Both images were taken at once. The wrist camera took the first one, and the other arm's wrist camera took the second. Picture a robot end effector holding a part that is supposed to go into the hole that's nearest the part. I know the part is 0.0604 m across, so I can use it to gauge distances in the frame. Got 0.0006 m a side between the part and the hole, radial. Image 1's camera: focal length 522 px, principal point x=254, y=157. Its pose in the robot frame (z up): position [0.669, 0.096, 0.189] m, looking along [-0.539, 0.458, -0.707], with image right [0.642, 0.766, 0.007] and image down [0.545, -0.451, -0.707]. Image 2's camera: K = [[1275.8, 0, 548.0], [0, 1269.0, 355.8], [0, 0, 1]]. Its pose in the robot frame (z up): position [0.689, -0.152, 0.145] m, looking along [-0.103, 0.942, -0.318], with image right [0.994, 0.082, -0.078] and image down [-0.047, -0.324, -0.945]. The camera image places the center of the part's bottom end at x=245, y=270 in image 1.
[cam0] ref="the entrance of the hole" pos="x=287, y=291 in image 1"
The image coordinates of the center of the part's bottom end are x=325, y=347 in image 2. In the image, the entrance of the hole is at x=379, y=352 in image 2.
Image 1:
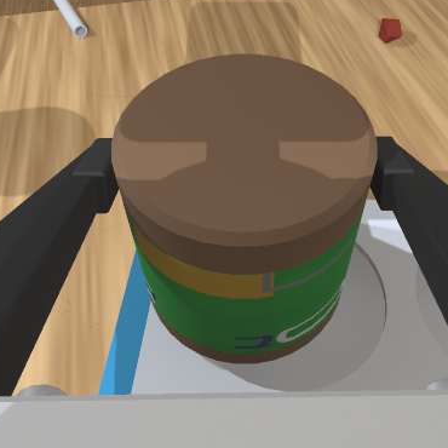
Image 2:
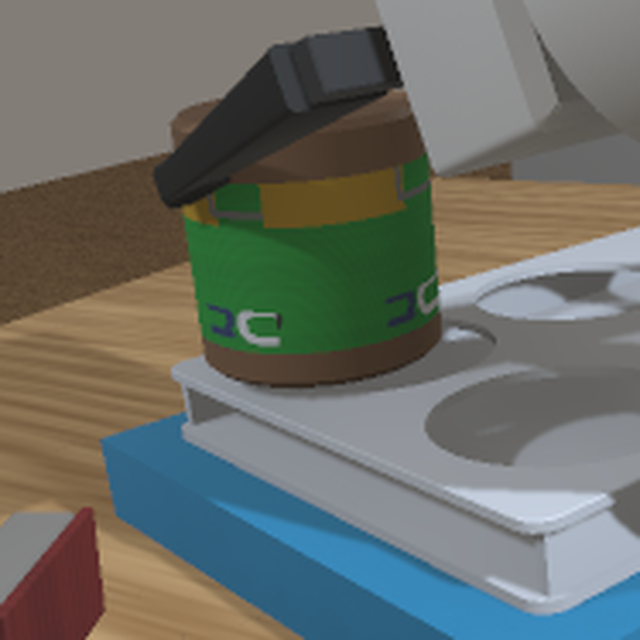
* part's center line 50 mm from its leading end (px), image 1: x=244, y=165
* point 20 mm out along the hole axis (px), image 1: x=291, y=254
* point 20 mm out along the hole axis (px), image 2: x=370, y=279
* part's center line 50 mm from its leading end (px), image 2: x=303, y=156
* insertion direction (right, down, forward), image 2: [0.08, 0.94, 0.32]
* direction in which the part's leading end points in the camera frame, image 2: [0.05, 0.94, 0.35]
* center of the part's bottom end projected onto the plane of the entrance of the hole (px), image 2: x=327, y=363
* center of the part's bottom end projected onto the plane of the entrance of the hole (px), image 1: x=245, y=277

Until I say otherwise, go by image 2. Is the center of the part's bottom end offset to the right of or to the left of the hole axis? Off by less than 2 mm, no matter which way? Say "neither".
left

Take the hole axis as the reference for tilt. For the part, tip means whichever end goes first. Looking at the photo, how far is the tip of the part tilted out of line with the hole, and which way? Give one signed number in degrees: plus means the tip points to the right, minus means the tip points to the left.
-2°

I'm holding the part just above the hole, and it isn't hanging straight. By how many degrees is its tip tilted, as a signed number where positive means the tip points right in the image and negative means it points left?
-2°

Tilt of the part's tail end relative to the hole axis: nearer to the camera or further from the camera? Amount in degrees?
nearer, 2 degrees

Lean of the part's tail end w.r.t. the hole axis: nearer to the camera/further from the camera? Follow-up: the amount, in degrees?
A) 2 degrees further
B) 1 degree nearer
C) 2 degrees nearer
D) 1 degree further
C

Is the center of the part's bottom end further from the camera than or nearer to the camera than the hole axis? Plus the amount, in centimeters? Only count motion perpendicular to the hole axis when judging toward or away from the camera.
nearer, 0.36 cm

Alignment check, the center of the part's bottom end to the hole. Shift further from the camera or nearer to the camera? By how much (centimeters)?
further, 0.36 cm

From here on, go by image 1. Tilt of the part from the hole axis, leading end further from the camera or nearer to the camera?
further

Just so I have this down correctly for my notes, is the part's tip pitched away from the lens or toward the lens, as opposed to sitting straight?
Away
